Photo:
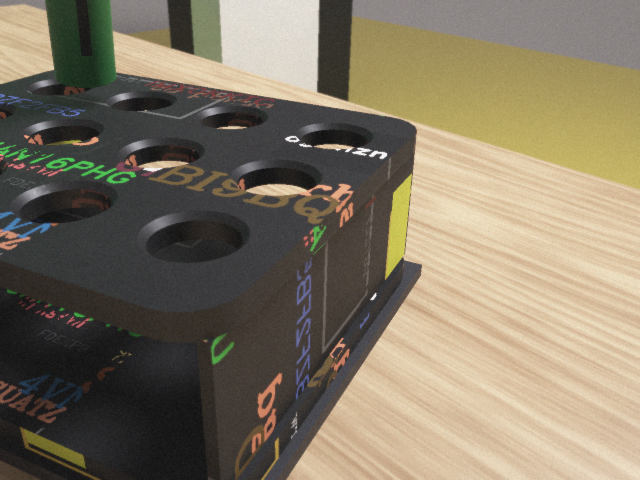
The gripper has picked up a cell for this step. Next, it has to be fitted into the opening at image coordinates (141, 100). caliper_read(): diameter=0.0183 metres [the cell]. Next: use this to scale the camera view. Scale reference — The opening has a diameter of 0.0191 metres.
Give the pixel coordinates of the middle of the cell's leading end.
(86, 78)
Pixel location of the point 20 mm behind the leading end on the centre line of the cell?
(79, 13)
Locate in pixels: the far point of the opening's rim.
(139, 92)
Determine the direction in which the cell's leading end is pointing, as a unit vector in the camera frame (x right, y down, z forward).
[-0.09, 0.83, 0.55]
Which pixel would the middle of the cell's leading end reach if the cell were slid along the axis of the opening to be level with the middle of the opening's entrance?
(89, 100)
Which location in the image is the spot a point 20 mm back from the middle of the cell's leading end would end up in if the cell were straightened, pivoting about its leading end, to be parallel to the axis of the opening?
(76, 11)
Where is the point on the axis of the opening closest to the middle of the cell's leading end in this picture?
(139, 78)
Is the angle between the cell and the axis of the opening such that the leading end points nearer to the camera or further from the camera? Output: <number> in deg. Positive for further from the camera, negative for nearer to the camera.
6.2
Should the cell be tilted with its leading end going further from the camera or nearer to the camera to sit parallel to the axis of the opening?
nearer
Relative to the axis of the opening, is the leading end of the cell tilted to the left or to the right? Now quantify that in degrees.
left, 2.4°
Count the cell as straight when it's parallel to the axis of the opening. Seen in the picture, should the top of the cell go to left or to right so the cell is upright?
left
